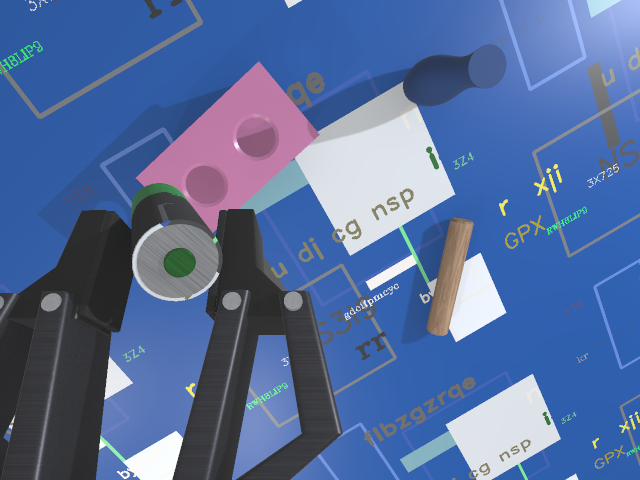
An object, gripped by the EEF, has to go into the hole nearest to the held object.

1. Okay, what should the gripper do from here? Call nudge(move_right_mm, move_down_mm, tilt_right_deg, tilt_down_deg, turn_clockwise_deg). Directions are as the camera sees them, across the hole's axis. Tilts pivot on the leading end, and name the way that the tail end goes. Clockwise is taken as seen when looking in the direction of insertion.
nudge(8.6, 0.4, -16, 0, 0)
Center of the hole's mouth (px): [204, 185]
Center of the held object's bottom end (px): [160, 209]
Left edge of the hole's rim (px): [185, 185]
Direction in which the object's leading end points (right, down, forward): [-0.43, -0.25, 0.87]
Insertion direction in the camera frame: [-0.16, -0.27, 0.95]

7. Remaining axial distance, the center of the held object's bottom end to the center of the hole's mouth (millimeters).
Unclear from nearly end-on: roughly 50 to 74 mm. A look from the side would settle it.
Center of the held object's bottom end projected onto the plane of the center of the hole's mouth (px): [189, 184]
